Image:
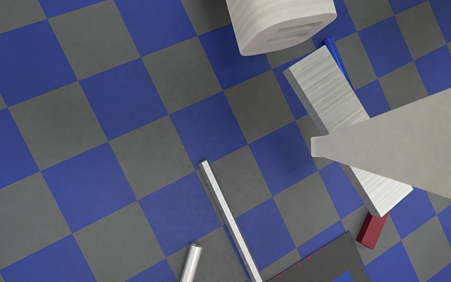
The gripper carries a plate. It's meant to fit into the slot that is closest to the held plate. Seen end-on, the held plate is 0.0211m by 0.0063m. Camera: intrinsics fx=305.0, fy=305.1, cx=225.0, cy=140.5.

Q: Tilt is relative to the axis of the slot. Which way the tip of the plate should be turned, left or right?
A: It should be turned to the right.
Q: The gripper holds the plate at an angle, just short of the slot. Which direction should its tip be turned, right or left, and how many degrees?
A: Right, 16 degrees
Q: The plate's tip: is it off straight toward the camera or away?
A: Toward, by 8°.
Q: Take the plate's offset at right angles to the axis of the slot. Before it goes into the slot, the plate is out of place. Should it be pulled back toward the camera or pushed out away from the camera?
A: Pulled back
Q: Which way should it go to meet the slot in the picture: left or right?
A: Right
